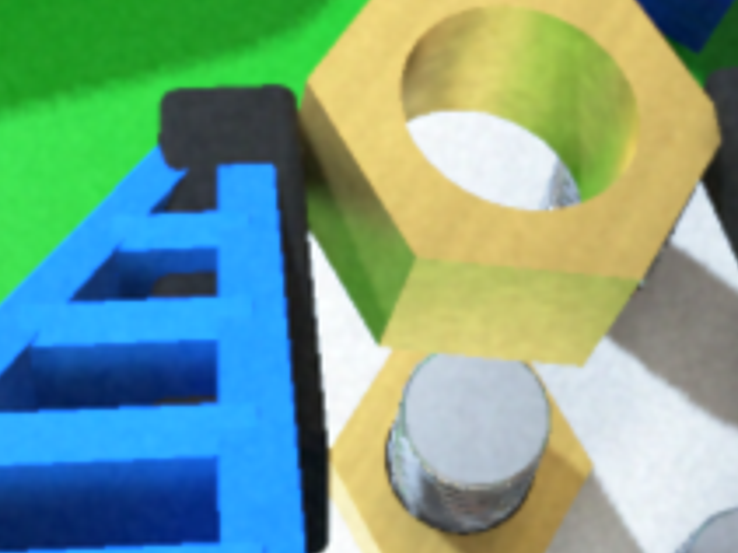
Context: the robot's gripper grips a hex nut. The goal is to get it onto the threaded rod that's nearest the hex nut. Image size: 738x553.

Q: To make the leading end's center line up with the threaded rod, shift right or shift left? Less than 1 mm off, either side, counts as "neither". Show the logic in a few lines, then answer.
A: Leading end at (474,204), threaded rod at (476,412)
Gap along the axis ≈ 38.2 mm
Pushed straight on, it lands at (421,408)
Its miss has a component of 53.3 px left
Scale that way ≈ 13.26 px/mm
Offset = 53.3 / 13.26 = 4.0 mm
Answer: right

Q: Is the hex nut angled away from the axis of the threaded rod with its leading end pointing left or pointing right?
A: left

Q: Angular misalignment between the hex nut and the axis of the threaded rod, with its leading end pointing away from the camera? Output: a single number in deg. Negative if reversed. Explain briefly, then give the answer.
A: Leading end at (474,204)
10 mm back along its center line: (519,105)
If it were straight, that would be at (495,124)
The difference has a component of 26.6 px away from the camera
At about 17.28 px/mm, that's 26.6 / 17.28 = 1.5 mm
Its tail end leans asin(1.5 / 10) = 9° that way, so its leading end points toward the camera
Answer: -9

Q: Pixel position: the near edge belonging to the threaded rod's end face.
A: (455,483)

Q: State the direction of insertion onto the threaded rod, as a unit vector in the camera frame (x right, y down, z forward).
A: [-0.01, 0.46, 0.89]

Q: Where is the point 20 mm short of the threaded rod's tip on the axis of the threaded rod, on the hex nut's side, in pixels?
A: (508,322)

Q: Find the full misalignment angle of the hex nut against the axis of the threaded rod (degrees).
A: 10
